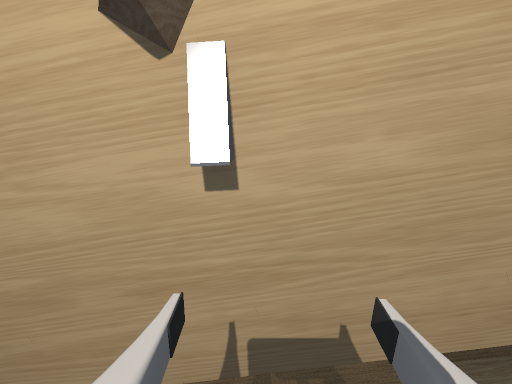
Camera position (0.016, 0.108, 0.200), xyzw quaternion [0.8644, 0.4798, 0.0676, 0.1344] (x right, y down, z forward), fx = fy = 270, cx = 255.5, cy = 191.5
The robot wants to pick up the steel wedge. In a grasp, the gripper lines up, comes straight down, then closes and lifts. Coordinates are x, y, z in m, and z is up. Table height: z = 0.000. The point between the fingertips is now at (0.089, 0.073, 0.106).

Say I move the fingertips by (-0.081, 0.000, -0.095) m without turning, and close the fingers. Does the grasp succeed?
Yes
